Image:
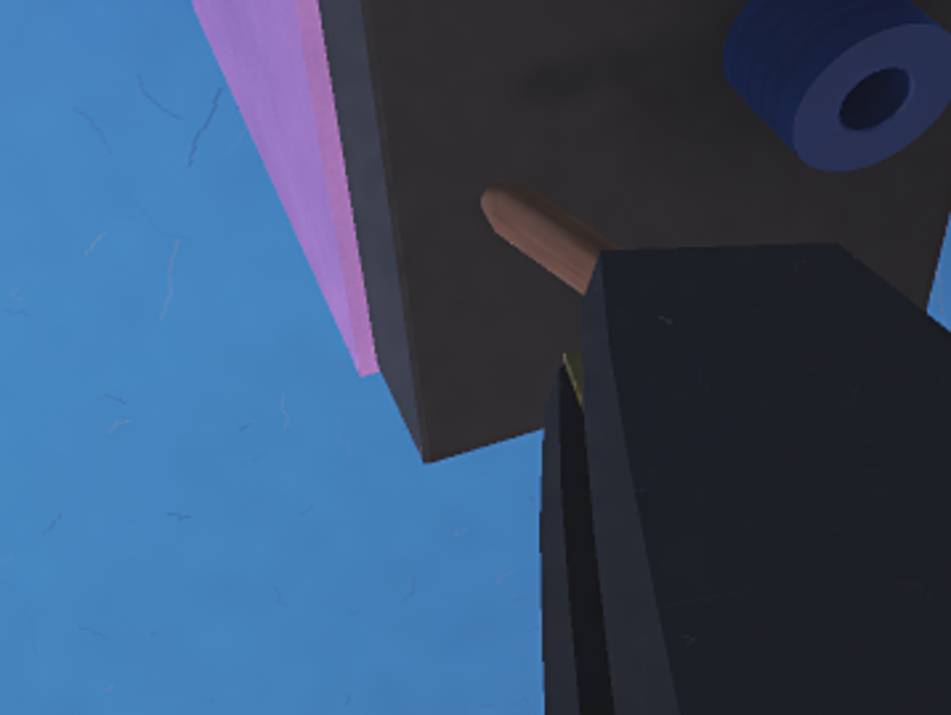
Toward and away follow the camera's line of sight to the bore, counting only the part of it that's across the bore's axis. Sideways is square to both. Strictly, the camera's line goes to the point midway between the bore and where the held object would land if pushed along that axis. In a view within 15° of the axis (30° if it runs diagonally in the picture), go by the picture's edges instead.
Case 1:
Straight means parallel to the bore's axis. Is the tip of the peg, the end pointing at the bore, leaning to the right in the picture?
No

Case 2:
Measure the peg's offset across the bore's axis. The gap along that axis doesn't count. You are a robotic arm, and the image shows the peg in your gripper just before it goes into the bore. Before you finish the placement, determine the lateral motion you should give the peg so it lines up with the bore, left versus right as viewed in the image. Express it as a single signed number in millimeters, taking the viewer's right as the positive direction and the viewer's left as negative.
+30.6 mm

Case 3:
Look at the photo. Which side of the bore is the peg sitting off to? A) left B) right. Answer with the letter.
A
